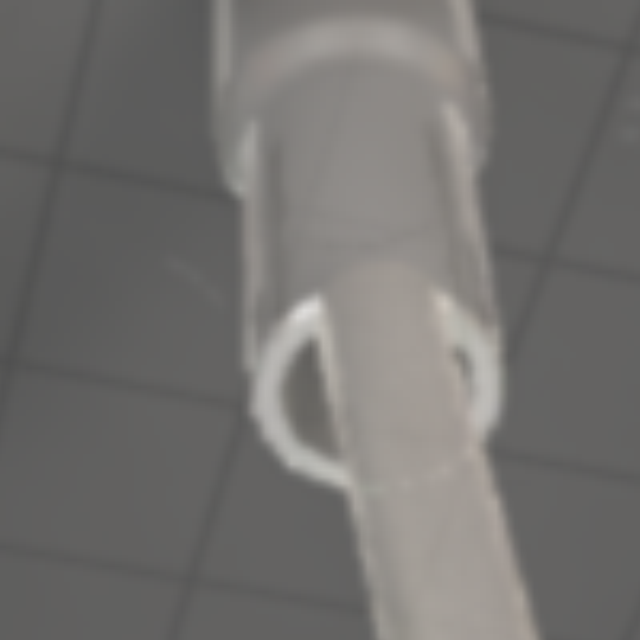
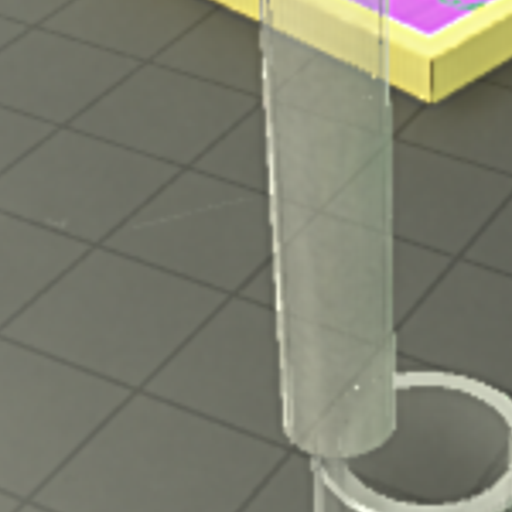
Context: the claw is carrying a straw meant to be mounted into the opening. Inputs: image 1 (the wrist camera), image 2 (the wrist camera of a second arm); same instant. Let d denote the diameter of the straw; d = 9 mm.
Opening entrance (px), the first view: (377, 393)
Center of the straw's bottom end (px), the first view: (378, 315)
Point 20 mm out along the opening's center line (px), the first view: (394, 579)
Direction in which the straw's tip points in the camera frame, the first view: [-0.08, -0.56, 0.82]
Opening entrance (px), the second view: (427, 442)
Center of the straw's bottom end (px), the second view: (339, 423)
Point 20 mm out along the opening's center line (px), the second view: (436, 242)
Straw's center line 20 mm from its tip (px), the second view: (331, 209)
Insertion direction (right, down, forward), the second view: [-0.04, 0.78, 0.62]
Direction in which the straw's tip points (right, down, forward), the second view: [0.00, 0.83, 0.55]
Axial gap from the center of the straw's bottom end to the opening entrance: 0.5 mm
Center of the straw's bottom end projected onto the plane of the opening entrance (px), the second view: (339, 428)
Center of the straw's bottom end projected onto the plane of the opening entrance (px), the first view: (378, 311)
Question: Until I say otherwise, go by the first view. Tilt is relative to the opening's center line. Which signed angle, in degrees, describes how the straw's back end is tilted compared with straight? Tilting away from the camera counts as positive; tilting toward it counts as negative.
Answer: -3°
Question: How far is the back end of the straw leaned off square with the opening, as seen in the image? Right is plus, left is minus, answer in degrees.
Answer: 4°
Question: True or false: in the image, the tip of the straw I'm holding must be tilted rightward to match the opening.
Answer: True
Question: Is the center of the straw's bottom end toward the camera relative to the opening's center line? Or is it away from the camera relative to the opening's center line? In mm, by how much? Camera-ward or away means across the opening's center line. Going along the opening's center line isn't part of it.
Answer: Toward, 7.3 mm
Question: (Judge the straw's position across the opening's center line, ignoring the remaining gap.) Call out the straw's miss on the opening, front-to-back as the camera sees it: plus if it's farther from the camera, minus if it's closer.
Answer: -7.3 mm
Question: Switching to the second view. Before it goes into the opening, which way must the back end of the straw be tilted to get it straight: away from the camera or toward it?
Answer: The back end must be tilted 5° toward the camera.
